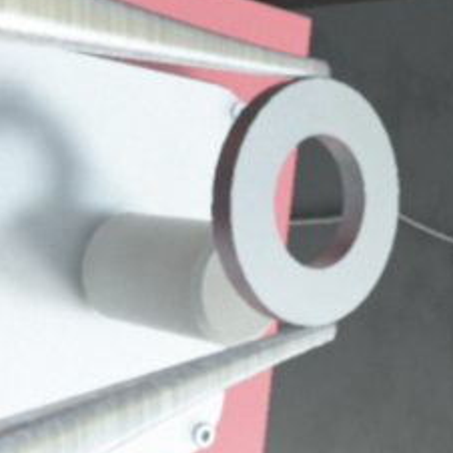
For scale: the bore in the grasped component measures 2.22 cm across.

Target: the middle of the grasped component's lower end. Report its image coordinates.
(300, 200)
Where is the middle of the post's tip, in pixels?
(244, 286)
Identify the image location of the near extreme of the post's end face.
(202, 282)
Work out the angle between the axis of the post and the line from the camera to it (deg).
41 degrees
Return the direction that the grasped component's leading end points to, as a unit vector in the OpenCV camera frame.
[-0.73, 0.01, 0.68]
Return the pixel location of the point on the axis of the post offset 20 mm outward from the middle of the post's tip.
(325, 299)
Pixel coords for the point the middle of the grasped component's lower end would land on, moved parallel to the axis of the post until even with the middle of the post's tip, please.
(251, 196)
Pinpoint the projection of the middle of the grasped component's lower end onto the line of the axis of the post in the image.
(292, 294)
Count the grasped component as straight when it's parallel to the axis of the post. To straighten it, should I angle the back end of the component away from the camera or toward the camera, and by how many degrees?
Toward the camera, 3 degrees
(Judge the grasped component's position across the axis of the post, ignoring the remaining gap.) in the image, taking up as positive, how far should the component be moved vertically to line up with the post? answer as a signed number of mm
-15.5 mm
